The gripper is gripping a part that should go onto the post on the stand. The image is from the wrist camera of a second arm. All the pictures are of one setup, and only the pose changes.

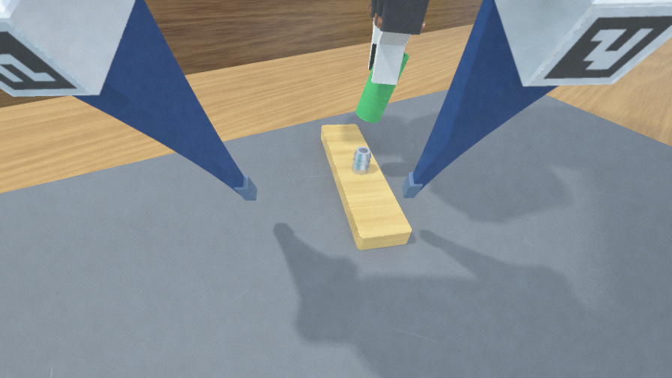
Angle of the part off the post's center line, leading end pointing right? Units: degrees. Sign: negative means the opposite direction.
-12
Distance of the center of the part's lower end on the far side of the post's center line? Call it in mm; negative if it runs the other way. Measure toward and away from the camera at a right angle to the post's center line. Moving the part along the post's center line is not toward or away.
8.2
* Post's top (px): [363, 150]
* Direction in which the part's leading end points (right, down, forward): [-0.28, 0.67, 0.69]

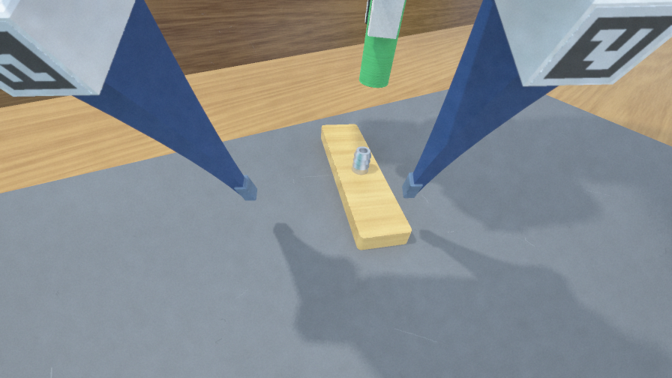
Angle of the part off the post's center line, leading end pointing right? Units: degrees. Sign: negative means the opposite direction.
0
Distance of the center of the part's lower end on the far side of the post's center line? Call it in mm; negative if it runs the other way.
1.9
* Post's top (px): [363, 150]
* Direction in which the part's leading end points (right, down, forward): [-0.09, 0.74, 0.67]

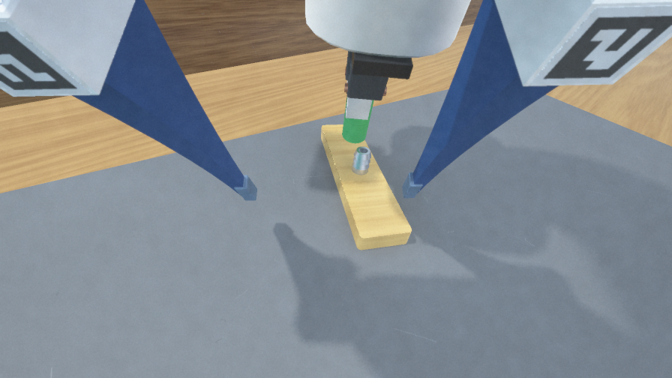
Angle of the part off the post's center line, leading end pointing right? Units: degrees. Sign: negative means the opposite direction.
-1
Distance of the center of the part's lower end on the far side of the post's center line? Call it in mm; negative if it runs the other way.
11.9
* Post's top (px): [363, 150]
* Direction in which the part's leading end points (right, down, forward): [-0.08, 0.59, 0.81]

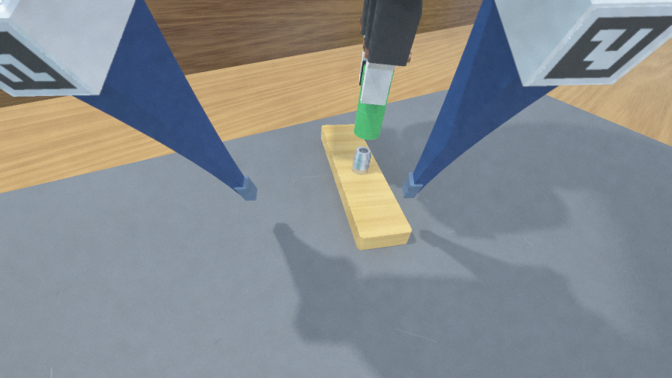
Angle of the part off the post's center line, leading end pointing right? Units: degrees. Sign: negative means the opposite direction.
0
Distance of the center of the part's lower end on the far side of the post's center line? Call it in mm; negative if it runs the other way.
0.0
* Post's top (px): [363, 150]
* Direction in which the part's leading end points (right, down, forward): [-0.09, 0.74, 0.67]

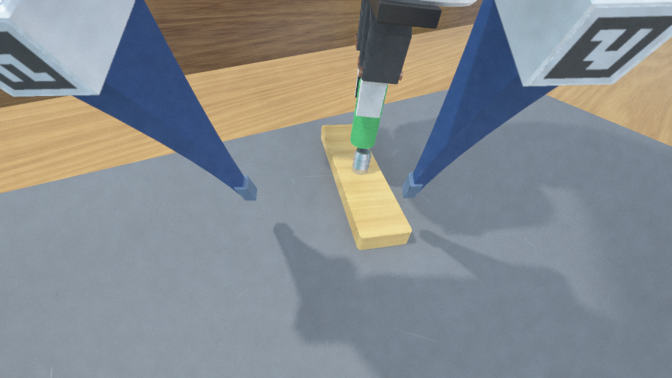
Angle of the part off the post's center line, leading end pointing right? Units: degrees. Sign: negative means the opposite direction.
-1
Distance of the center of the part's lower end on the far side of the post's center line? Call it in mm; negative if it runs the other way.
3.7
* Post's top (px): [363, 150]
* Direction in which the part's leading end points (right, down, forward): [-0.09, 0.71, 0.70]

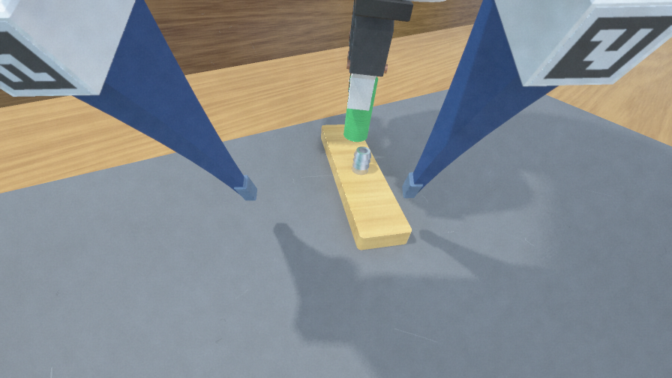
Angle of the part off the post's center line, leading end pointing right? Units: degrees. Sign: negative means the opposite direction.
0
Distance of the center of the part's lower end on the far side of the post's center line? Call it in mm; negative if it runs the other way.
12.9
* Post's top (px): [363, 150]
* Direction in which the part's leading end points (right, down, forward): [-0.09, 0.74, 0.66]
